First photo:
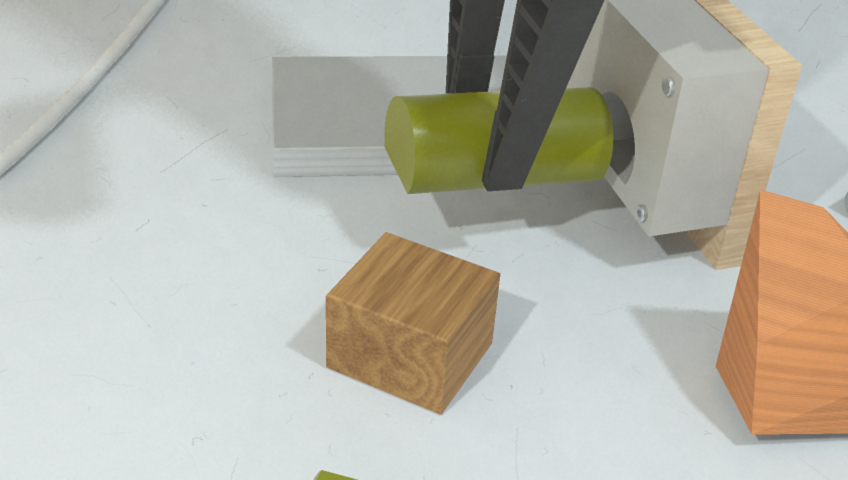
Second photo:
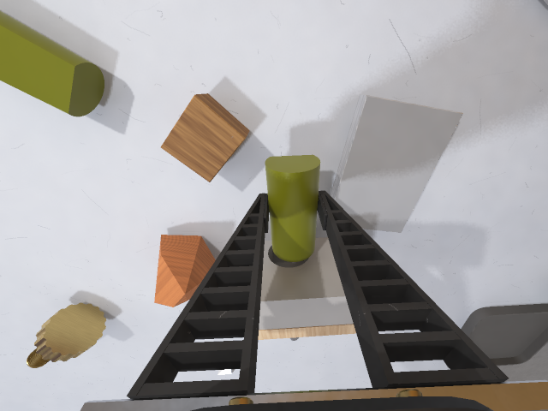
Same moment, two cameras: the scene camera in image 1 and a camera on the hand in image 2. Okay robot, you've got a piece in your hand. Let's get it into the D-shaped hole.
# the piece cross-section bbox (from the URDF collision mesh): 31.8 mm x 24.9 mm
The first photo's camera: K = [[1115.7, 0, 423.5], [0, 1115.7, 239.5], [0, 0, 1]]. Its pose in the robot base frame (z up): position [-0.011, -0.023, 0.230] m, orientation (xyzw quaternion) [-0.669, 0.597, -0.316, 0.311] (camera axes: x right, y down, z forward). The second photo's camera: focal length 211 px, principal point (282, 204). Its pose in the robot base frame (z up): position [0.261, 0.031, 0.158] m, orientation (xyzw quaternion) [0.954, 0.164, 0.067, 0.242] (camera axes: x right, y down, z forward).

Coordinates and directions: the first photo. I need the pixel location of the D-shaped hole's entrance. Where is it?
(612, 140)
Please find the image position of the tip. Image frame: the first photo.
(590, 135)
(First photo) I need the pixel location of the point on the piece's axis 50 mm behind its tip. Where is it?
(449, 143)
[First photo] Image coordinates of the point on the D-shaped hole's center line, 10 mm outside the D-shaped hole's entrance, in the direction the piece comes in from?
(585, 143)
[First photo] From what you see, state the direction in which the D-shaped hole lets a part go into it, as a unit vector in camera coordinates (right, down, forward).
[0.96, -0.14, 0.26]
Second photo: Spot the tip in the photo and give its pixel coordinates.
(293, 245)
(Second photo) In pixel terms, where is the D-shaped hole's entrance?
(288, 252)
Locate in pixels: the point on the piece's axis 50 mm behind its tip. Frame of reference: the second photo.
(292, 186)
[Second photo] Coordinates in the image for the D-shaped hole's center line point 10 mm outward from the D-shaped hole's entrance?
(288, 241)
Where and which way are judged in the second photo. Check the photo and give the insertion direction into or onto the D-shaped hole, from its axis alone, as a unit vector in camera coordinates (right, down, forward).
[0.03, 0.87, 0.48]
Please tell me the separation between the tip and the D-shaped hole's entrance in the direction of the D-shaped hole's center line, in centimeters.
0.67 cm
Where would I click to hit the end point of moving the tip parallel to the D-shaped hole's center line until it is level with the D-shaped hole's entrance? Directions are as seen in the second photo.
(293, 252)
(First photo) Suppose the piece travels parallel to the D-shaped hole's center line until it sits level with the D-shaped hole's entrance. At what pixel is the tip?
(608, 133)
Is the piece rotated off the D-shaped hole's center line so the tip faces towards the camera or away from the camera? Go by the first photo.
away
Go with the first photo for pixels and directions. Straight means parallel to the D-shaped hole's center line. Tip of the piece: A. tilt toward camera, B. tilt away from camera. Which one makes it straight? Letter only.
A
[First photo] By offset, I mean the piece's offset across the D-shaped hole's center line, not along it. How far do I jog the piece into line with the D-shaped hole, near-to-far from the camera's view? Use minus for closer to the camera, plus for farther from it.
-2.4 mm
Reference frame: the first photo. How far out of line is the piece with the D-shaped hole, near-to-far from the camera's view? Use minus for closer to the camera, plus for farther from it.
+2.4 mm
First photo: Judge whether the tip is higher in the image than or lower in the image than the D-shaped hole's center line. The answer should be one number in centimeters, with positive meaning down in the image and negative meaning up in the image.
-0.25
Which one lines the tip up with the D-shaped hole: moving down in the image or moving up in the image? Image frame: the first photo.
down
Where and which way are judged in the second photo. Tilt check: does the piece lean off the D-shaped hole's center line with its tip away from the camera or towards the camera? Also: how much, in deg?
away, 4.3°
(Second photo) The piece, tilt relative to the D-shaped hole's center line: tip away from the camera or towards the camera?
away
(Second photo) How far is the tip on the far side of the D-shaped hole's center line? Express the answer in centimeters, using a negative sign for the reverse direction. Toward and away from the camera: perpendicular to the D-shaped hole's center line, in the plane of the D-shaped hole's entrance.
-0.05
